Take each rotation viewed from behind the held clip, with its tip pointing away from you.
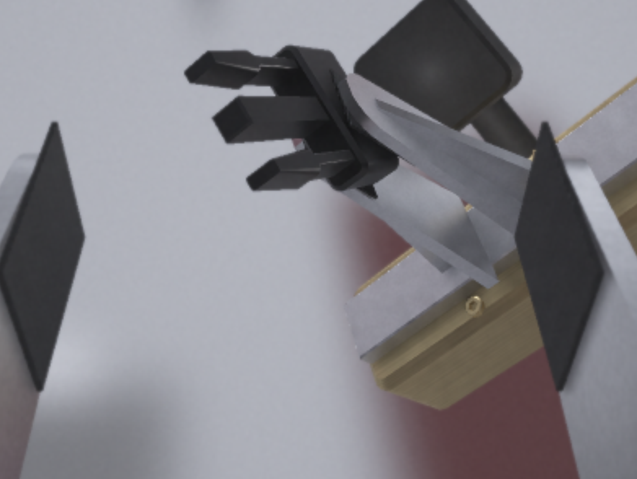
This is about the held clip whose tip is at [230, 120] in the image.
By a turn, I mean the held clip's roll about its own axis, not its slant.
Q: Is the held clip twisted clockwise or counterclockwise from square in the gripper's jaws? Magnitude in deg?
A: counterclockwise, 4°
